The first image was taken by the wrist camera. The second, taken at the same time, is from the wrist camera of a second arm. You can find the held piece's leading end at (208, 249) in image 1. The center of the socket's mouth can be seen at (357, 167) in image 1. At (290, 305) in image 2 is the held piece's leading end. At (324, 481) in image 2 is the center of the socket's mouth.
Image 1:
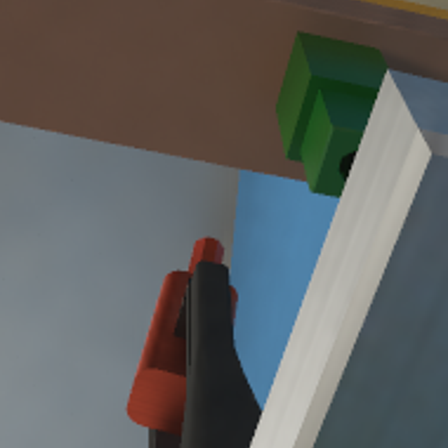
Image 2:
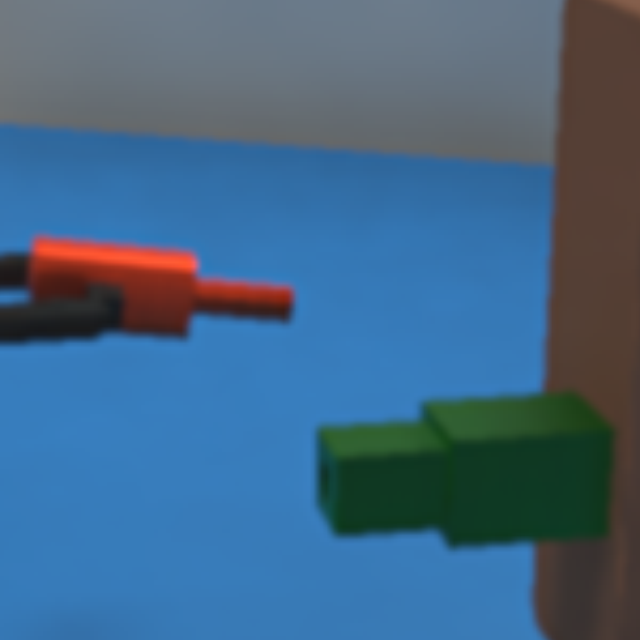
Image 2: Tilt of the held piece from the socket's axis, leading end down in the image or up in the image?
Down
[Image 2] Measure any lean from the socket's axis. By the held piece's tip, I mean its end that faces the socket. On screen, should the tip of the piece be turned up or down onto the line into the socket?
up
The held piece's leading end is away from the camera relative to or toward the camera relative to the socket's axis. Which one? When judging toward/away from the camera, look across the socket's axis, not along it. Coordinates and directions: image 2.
Away
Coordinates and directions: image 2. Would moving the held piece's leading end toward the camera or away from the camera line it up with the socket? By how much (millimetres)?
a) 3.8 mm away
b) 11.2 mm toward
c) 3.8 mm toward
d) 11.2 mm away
b
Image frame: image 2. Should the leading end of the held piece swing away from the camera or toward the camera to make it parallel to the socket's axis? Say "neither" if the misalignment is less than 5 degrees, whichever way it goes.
neither
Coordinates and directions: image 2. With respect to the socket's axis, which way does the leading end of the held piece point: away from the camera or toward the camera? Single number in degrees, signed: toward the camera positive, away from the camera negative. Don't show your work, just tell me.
+1
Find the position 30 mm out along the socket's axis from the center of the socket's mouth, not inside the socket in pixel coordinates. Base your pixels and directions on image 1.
(393, 271)
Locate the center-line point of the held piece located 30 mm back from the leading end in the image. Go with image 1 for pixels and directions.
(182, 369)
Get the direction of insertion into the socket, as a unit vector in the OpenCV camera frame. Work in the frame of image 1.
[0.00, -0.49, 0.87]
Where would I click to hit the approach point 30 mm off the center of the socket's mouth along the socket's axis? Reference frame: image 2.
(107, 496)
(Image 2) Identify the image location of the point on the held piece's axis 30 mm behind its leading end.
(81, 286)
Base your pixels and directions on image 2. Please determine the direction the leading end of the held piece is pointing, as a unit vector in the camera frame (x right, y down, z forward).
[0.99, 0.08, 0.13]
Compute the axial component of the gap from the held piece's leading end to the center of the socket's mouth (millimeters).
0.8 mm
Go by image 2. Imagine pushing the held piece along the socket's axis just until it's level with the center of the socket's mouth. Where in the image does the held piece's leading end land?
(296, 305)
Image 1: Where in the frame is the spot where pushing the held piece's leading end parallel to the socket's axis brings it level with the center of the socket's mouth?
(208, 247)
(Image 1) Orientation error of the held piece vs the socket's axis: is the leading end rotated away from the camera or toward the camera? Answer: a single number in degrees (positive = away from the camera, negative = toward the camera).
0
